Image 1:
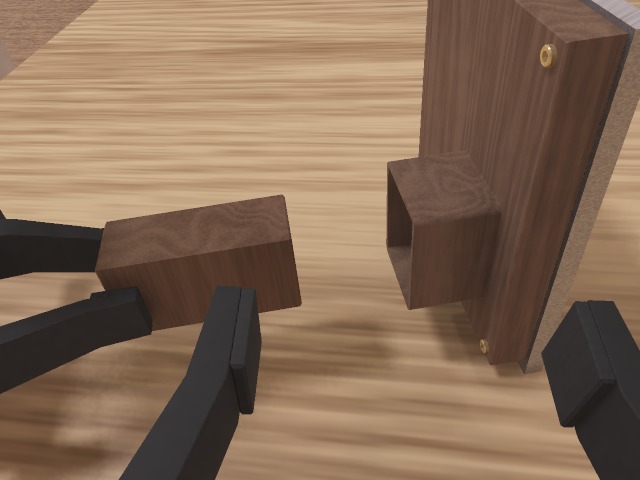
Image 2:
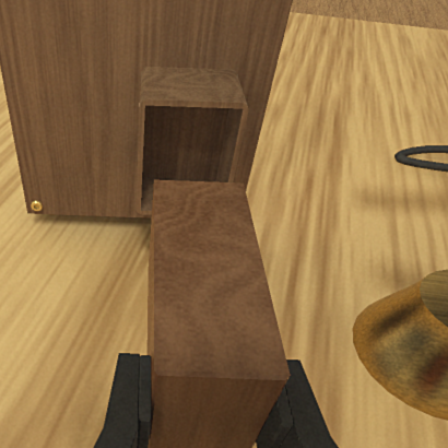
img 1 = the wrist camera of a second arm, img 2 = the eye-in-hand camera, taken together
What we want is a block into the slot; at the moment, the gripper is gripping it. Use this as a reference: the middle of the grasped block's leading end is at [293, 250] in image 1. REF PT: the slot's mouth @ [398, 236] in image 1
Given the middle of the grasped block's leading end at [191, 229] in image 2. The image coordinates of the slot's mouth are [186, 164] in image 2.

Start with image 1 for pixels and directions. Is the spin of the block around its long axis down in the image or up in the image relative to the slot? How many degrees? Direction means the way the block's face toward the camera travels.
0.0°

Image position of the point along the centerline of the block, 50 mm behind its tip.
[156, 272]

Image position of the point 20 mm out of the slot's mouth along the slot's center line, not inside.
[345, 245]

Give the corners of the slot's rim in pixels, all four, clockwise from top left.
[388, 166], [412, 222], [408, 306], [387, 247]

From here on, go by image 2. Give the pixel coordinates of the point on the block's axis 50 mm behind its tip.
[203, 363]

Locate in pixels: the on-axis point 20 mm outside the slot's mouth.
[190, 195]

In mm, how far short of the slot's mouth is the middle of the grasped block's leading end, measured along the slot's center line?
39.1 mm

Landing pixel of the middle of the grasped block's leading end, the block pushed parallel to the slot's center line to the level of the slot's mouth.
[185, 162]

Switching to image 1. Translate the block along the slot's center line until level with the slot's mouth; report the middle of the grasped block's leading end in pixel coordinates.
[397, 234]
